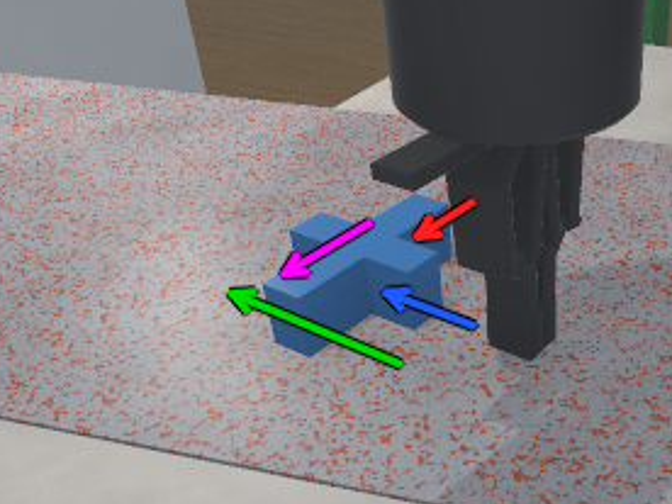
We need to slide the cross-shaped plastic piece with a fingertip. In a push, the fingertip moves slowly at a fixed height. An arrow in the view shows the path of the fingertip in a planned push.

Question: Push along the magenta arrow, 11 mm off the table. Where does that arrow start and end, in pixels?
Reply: From (369, 223) to (284, 273)

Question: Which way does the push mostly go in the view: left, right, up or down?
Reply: left

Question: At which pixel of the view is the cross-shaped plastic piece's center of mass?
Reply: (366, 269)

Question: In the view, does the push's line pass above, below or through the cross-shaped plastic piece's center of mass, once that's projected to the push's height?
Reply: Above it

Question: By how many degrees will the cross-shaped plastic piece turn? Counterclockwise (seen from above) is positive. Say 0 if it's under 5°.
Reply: 43
